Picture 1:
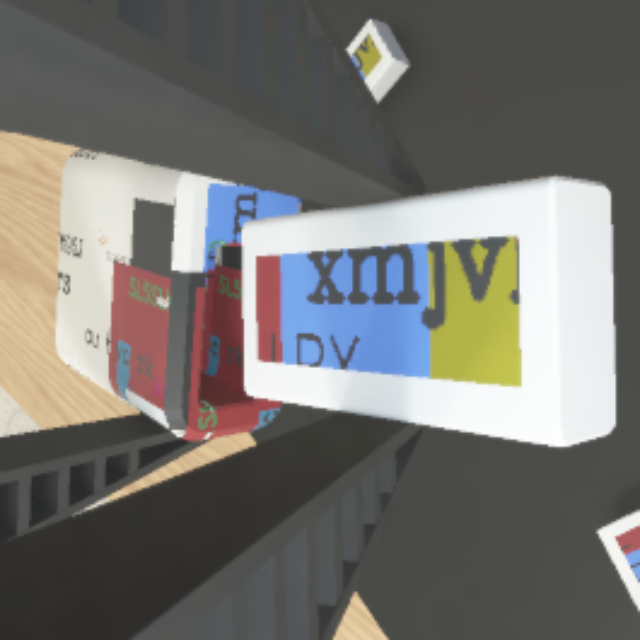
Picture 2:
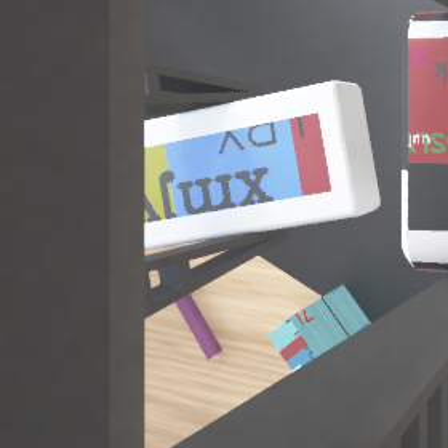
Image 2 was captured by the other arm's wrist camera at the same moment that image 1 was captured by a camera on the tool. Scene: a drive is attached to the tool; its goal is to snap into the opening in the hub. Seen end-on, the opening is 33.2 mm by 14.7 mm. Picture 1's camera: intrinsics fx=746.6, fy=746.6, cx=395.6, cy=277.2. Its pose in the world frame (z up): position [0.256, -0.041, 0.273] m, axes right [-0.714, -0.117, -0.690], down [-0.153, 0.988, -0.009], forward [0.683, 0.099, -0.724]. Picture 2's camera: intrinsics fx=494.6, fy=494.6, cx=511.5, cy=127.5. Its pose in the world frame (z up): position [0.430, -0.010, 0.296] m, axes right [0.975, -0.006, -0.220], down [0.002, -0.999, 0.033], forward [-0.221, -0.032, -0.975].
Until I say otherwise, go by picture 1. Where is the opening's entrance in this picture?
[237, 326]

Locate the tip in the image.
[272, 307]

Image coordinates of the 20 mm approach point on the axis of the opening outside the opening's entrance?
[294, 348]

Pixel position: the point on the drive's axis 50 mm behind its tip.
[476, 308]

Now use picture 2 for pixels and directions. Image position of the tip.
[359, 146]

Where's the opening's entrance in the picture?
[419, 118]

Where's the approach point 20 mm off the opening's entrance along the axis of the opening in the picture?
[343, 118]

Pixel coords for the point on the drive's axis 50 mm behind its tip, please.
[184, 179]

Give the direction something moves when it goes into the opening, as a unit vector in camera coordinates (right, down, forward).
[0.98, 0.00, -0.17]

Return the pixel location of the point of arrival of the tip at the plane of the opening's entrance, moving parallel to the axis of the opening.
[417, 147]

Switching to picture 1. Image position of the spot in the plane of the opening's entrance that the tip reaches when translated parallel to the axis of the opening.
[231, 294]

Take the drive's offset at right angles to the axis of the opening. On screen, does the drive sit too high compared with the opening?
Yes

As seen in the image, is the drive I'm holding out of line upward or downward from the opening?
upward

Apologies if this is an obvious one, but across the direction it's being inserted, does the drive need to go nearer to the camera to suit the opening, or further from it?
further

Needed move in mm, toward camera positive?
-4.1 mm

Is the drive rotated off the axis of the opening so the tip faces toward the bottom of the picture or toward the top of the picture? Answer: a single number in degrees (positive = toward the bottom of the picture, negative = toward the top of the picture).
+10

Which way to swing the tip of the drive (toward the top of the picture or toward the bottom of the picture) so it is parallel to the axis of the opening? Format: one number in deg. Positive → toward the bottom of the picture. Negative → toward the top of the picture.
-10

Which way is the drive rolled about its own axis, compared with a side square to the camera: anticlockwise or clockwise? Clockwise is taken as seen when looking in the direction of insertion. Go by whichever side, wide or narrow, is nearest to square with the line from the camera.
Anticlockwise
